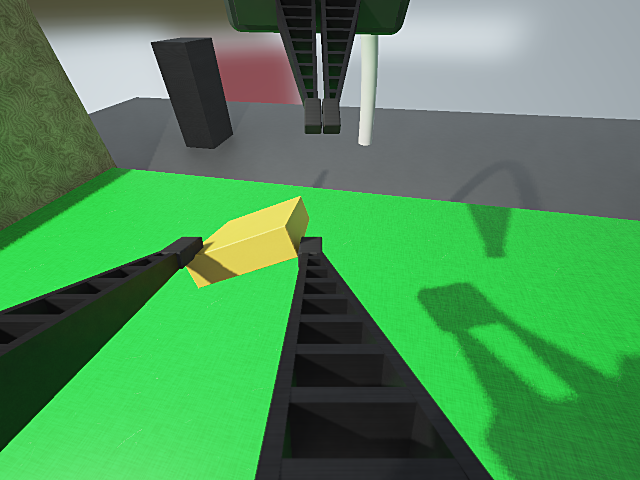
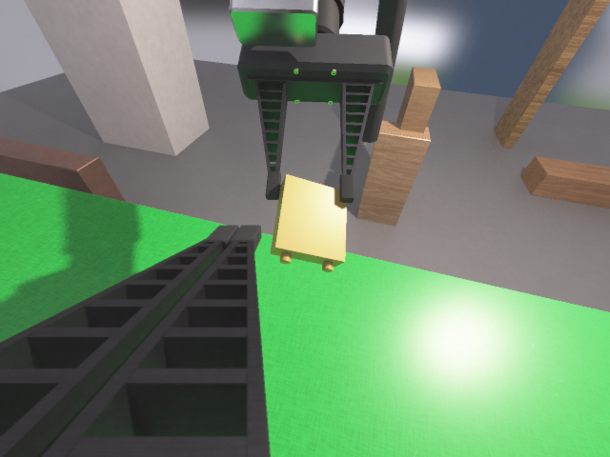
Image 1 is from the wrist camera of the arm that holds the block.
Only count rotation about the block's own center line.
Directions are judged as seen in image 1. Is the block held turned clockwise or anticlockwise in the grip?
Anticlockwise
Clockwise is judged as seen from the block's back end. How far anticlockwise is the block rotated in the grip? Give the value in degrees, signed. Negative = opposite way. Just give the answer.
20
